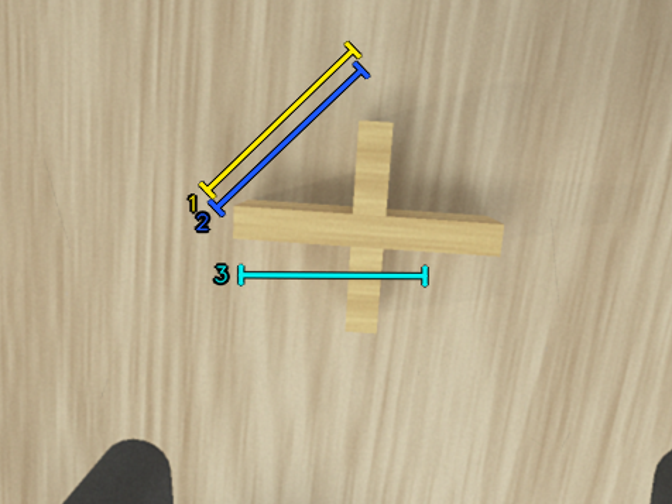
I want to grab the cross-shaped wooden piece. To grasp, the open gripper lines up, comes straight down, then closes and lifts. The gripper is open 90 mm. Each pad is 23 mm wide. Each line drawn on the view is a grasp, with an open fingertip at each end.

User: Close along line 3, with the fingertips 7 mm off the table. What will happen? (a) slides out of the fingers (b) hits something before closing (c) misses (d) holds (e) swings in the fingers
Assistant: d
